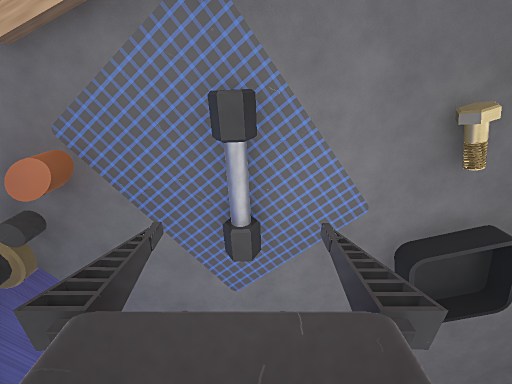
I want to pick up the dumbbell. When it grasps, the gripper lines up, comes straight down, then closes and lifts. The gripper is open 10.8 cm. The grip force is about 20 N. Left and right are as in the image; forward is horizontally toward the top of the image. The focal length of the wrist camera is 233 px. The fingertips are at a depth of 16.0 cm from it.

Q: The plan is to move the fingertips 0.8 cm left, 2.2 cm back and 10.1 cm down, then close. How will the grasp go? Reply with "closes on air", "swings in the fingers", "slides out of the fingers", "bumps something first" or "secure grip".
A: slides out of the fingers

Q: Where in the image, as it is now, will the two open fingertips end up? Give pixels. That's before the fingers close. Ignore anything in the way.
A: (190, 194) and (287, 195)

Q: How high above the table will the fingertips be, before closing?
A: 2.7 cm

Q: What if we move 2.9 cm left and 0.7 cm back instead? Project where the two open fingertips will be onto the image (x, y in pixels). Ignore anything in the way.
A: (121, 236) and (277, 238)

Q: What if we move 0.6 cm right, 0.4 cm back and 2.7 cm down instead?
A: (183, 213) and (318, 215)

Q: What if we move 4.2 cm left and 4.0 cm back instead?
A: (115, 273) and (259, 274)

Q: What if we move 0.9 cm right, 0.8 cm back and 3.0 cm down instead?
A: (188, 215) and (321, 217)
